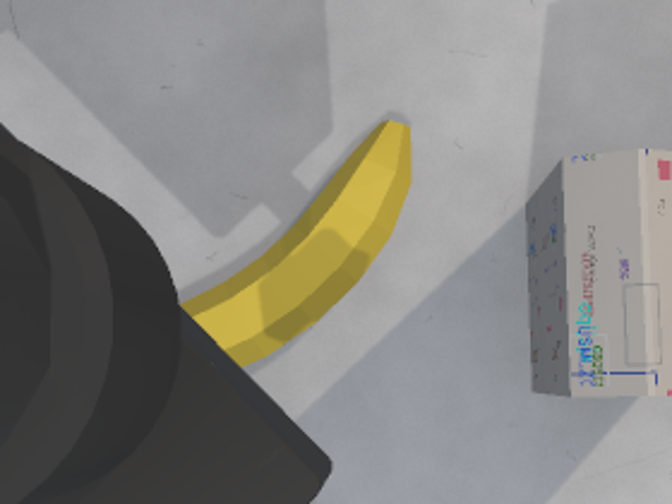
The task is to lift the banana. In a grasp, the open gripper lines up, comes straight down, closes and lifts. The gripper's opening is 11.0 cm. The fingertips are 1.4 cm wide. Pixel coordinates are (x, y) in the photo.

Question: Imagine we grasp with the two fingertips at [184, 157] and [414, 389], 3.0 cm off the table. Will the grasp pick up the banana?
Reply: No.
